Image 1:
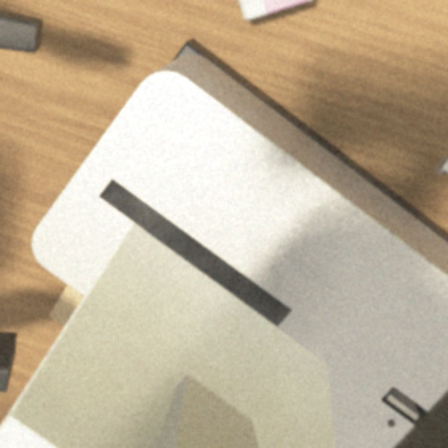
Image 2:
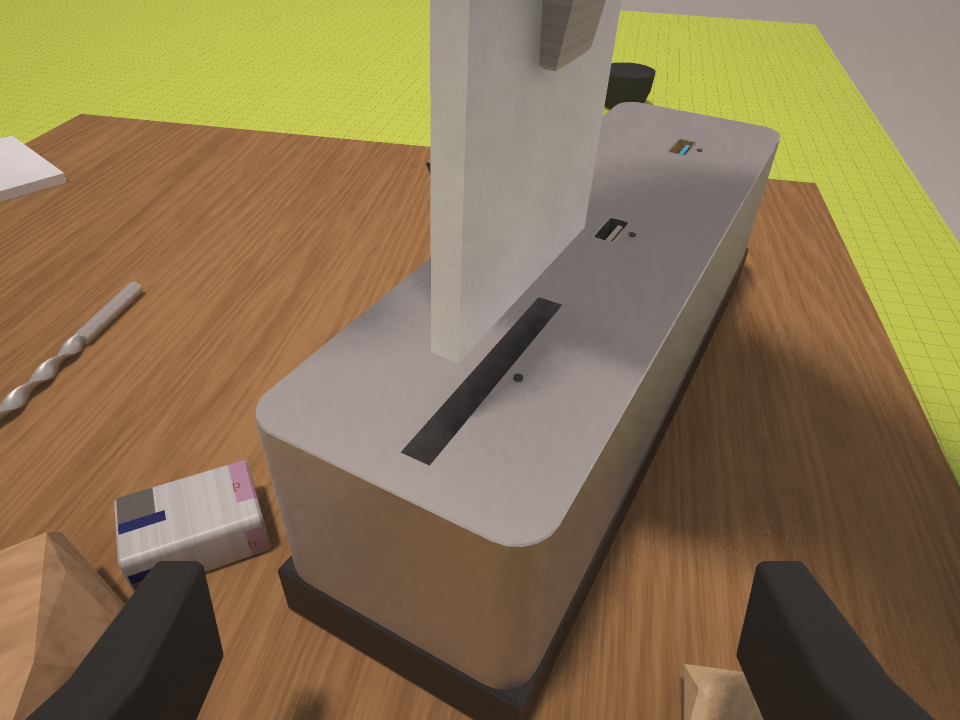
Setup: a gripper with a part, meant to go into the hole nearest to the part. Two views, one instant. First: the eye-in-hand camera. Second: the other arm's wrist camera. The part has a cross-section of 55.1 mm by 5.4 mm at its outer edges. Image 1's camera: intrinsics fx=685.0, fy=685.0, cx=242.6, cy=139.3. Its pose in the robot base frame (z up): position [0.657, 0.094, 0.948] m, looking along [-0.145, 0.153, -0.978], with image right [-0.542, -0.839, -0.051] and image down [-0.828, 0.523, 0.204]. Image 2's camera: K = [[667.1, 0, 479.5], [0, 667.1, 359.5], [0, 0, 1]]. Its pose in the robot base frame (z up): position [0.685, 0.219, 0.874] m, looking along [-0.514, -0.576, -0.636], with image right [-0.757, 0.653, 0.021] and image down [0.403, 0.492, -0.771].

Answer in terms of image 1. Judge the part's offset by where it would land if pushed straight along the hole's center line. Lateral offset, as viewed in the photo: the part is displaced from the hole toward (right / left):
Right
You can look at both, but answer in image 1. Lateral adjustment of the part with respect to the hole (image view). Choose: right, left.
Left
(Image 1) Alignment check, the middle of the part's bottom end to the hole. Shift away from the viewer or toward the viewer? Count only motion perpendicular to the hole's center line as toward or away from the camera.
toward
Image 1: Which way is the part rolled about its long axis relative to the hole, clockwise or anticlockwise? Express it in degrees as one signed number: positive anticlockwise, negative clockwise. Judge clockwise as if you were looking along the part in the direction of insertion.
0
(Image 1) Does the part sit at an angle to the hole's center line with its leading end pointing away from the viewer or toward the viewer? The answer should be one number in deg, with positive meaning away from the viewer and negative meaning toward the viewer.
-1
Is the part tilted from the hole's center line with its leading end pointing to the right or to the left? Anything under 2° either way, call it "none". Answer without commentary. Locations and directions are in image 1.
none
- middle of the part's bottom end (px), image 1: (225, 302)
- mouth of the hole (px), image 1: (196, 253)
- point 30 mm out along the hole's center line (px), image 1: (179, 307)
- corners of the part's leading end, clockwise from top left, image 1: (134, 222), (327, 363), (312, 379), (120, 240)
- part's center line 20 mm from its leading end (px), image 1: (215, 348)
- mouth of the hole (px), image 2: (492, 368)
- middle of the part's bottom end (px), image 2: (518, 282)
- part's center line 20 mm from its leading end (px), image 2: (527, 187)
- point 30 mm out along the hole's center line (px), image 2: (497, 235)
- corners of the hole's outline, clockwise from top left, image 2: (538, 297), (562, 304), (429, 465), (400, 452)
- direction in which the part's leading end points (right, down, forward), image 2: [-0.05, 0.76, 0.65]
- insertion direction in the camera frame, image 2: [-0.02, 0.77, 0.64]
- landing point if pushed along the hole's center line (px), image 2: (514, 341)
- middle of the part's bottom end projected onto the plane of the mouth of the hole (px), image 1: (229, 276)
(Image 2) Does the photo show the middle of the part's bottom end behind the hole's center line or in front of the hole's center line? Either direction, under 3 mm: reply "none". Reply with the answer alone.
behind
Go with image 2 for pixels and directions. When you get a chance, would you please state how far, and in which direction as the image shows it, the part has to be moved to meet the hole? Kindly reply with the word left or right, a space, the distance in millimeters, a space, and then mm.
left 4.2 mm
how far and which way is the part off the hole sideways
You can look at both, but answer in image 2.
4.2 mm right
